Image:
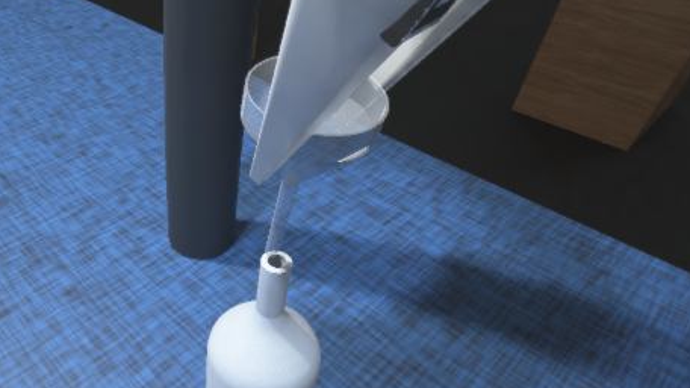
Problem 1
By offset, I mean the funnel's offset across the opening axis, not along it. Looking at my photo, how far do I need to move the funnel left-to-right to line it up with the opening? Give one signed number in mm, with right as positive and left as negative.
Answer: +2.8 mm

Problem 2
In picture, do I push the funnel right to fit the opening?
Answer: Yes

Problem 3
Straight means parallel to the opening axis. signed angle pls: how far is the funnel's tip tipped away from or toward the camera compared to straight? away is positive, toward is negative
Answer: +6°

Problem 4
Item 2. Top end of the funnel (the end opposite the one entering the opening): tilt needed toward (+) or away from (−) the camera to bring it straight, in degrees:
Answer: -6°

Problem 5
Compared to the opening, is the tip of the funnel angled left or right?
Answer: Left.

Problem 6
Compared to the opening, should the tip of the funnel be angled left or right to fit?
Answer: Right.
